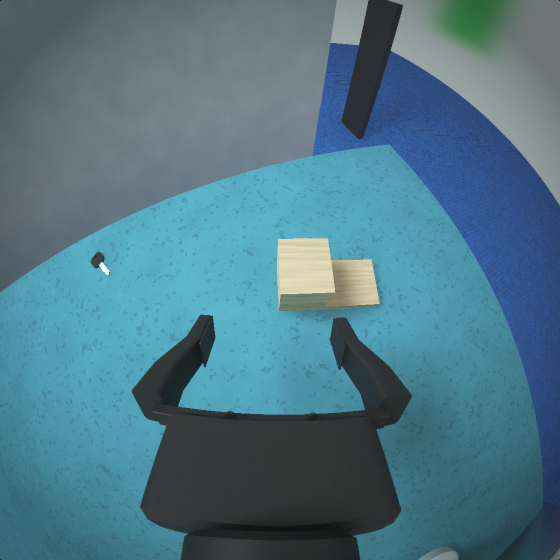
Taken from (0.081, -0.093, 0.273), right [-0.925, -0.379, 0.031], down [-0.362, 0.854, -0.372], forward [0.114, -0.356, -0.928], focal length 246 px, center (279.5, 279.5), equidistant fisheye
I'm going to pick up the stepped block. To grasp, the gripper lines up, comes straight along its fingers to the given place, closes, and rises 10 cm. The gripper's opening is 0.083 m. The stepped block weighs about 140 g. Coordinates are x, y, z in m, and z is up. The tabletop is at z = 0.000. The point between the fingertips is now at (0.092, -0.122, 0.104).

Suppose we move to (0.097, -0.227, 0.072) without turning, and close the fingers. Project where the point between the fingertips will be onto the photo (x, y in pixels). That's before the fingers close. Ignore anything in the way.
(309, 233)

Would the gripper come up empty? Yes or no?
Yes
